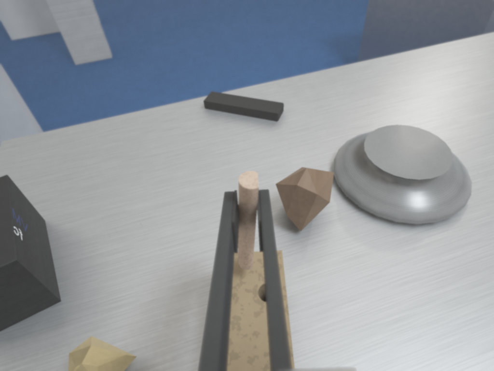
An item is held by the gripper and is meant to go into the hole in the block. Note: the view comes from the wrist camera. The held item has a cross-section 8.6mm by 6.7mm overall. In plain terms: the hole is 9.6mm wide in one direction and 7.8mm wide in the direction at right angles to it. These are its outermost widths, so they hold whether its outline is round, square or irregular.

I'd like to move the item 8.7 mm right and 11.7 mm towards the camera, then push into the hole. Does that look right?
No. Tilt the item's top 5° left, pivoting on its lower end. Then make that move, and slide it straight in.
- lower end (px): (247, 261)
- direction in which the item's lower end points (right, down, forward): [-0.02, 0.68, 0.73]
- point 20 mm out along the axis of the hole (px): (268, 270)
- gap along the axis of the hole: 8.6 mm
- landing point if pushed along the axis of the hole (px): (248, 270)
